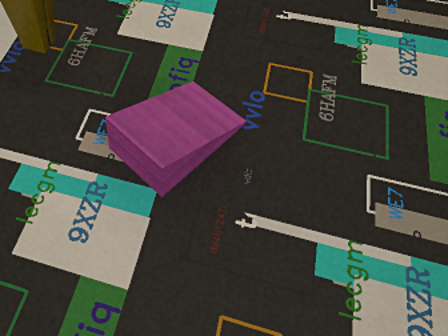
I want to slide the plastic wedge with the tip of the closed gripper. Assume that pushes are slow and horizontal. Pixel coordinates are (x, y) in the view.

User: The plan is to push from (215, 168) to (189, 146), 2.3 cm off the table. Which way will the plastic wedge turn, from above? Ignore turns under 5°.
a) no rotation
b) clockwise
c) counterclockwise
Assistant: a
